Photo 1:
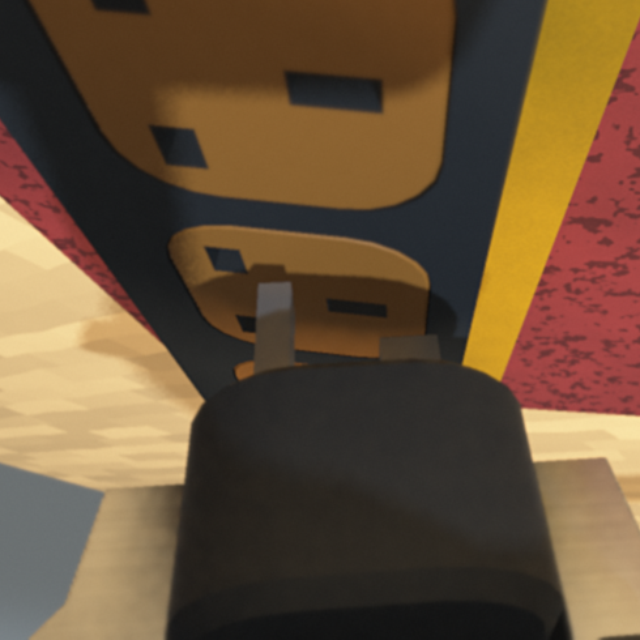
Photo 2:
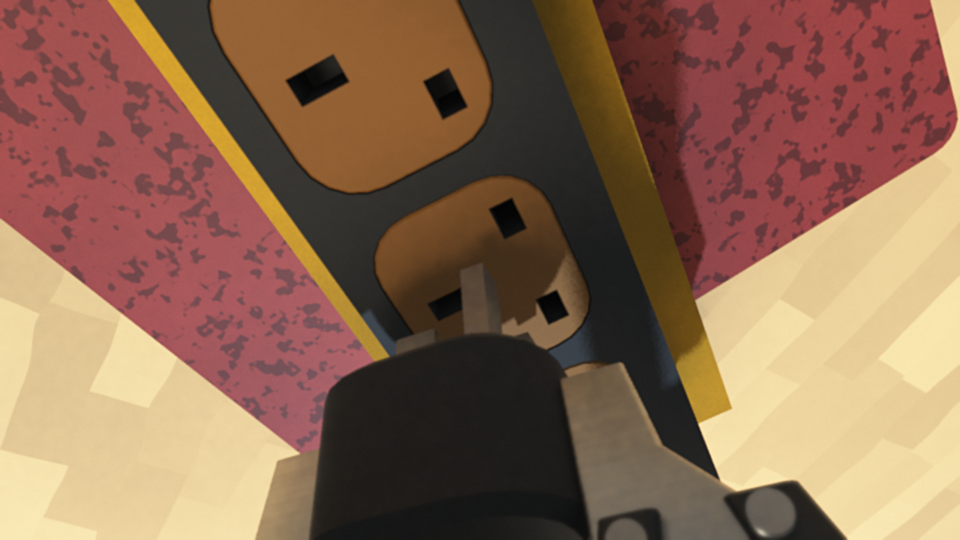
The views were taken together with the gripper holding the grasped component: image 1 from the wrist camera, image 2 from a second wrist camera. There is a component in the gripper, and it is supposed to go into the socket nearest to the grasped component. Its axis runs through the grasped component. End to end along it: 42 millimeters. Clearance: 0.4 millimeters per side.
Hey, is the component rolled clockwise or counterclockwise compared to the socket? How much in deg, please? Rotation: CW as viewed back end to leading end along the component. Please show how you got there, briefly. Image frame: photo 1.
Across its leading end, its midline runs from [271, 349] to [436, 340]
Matched to the socket, that would run from [271, 349] to [436, 340]
So it's rolled about 0°
Answer: 0°
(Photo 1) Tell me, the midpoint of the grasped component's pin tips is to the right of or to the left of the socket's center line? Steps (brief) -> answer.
Leading end at [354, 345], socket at [305, 302]
Gap along the axis ≈ 6.2 mm
Pushed straight in, it lands at [360, 305]
Its miss has a component of 54.1 px right
Scale that way ≈ 6.97 px/mm
Offset = 54.1 / 6.97 = 7.8 mm
Answer: right
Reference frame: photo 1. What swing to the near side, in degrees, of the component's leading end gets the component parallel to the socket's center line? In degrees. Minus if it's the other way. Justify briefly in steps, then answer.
If it were straight, the component would be seen about 69° from end-on
It's seen about 52° from end-on
Its back end leans 69 - 52 = 17° to the near side, so its leading end points to the far side
Answer: 17
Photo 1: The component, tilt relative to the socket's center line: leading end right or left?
left
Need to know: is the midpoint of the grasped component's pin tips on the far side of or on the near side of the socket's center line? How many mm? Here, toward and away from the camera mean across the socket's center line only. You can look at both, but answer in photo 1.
2.2 mm to the near side
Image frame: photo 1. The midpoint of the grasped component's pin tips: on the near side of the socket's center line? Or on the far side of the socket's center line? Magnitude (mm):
2.2 mm to the near side
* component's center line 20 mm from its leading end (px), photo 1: [360, 474]
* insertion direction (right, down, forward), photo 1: [0.12, -0.89, 0.43]
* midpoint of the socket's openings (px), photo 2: [487, 286]
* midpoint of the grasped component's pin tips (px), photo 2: [455, 326]
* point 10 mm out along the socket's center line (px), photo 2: [494, 314]
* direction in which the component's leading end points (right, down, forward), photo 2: [-0.07, -0.74, 0.67]
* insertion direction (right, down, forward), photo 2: [-0.13, -0.47, 0.87]
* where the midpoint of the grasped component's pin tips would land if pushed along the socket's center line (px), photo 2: [452, 308]
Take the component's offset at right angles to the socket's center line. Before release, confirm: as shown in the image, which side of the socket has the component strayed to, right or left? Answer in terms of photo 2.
Left
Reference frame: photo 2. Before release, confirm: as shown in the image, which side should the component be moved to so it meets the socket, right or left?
Right
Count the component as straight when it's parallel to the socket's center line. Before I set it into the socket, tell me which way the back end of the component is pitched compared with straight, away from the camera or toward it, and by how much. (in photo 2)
Away from the camera by 19°
